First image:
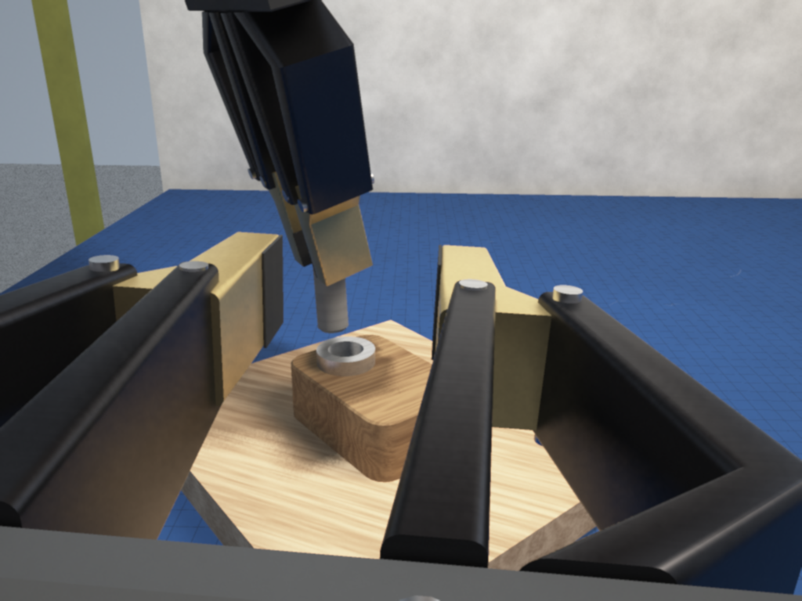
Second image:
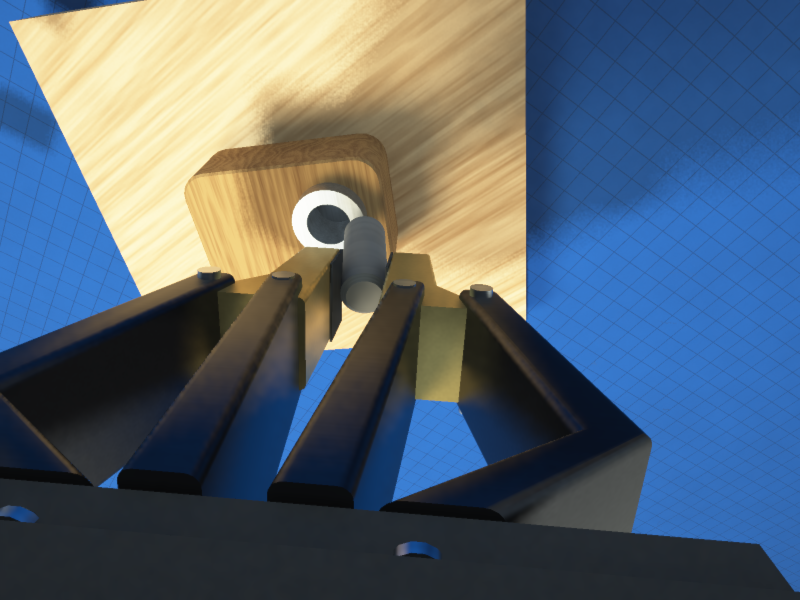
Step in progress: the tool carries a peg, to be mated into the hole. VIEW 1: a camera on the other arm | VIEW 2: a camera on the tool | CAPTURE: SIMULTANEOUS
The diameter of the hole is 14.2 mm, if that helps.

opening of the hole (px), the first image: (345,348)
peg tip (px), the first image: (333,329)
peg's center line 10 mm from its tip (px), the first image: (331,306)
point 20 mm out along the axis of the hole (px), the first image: (344,302)
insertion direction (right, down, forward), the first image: [-0.01, 0.93, 0.37]
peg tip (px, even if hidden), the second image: (364,232)
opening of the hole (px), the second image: (328,224)
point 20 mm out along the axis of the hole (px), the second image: (317,256)
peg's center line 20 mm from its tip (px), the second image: (364,265)
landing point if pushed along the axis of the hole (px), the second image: (366,226)
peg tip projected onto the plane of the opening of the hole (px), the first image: (333,337)
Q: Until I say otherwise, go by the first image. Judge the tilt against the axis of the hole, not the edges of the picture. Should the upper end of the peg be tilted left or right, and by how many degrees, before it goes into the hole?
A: Right, 2 degrees
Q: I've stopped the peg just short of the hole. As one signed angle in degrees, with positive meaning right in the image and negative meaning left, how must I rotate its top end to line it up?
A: 2°
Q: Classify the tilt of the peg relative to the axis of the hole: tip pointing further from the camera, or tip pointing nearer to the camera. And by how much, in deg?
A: nearer, 6 degrees
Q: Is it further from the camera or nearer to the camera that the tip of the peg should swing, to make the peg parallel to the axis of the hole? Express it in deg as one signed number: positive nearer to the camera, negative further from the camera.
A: -6
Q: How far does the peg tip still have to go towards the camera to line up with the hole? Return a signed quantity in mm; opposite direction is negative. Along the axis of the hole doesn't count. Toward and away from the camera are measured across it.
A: 11
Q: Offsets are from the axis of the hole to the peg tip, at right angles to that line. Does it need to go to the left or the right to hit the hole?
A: right
